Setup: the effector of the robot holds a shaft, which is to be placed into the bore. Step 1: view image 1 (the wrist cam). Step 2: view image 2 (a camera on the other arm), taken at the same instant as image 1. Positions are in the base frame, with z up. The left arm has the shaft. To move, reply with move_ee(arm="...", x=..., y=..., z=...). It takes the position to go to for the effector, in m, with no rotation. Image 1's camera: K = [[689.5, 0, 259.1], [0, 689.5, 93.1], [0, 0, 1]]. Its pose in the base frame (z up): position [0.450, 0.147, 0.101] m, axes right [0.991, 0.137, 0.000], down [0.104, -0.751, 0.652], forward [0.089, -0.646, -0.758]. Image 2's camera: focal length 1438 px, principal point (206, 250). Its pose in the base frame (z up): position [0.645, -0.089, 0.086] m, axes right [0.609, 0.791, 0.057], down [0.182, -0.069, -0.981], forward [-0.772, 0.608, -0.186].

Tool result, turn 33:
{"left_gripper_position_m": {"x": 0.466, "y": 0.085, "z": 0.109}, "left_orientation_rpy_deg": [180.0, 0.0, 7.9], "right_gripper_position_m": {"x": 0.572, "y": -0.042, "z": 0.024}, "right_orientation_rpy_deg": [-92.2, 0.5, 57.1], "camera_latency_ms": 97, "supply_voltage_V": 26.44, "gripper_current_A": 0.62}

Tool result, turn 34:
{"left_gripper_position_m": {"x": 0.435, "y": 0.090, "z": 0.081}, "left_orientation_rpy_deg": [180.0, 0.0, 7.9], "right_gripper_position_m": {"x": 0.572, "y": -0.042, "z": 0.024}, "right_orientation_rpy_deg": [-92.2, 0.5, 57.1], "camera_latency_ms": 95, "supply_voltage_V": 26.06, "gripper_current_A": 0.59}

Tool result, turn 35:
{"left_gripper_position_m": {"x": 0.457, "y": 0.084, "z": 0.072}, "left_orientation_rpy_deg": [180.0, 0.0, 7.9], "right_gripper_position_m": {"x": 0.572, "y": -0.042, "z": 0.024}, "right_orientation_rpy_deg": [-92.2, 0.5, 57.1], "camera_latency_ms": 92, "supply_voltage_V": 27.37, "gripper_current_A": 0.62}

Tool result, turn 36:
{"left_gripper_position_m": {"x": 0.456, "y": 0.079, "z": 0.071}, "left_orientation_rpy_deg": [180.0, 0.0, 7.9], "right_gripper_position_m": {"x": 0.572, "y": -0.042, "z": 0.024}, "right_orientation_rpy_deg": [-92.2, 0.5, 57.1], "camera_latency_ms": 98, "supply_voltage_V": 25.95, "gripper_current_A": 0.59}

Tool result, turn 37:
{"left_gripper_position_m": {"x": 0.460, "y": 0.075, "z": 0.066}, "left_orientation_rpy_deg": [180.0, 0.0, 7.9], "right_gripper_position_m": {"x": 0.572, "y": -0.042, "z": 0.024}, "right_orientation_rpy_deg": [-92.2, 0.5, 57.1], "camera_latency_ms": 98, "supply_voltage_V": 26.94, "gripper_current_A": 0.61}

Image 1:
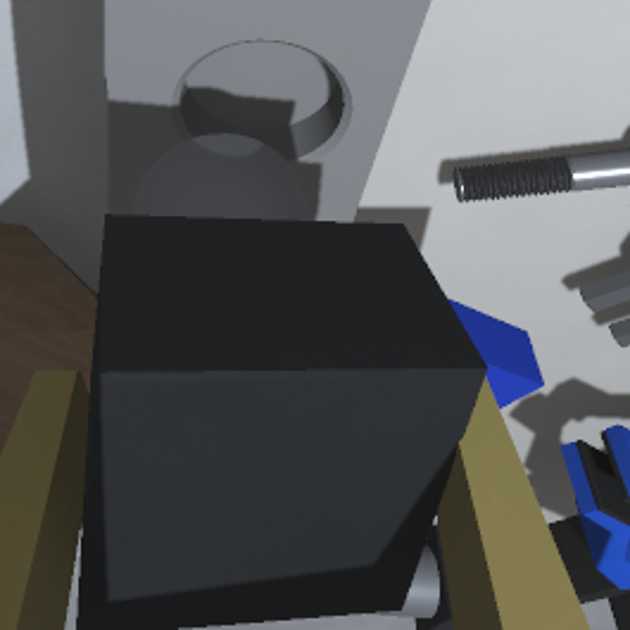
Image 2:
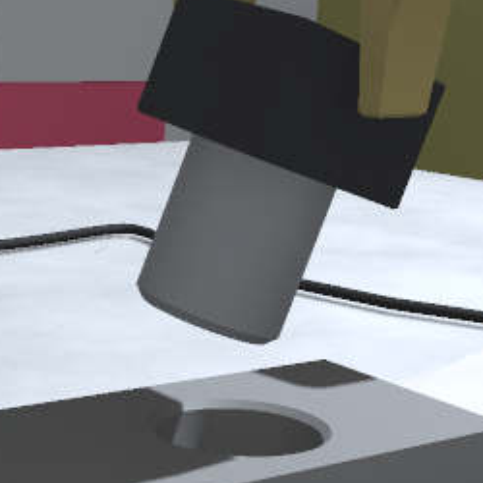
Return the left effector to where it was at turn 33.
move_ee(arm="left", x=0.466, y=0.085, z=0.109)

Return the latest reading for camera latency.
98 ms

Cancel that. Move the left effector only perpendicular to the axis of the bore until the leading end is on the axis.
move_ee(arm="left", x=0.467, y=0.079, z=0.066)
